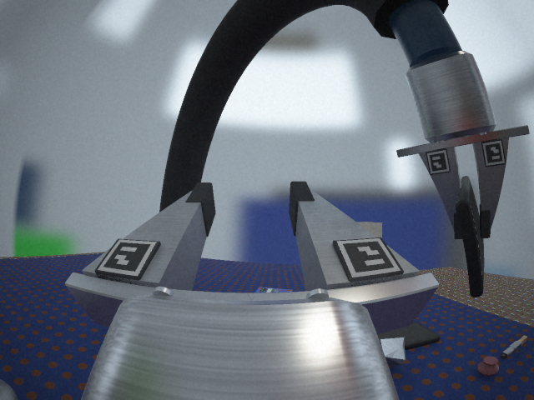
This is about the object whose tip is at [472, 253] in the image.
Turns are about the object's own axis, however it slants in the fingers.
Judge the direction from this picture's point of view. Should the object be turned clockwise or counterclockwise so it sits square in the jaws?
Clockwise
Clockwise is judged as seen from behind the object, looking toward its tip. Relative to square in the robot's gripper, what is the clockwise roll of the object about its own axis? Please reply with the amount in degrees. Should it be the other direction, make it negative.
+12
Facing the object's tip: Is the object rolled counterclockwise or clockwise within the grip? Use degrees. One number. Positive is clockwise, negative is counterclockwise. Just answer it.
-12
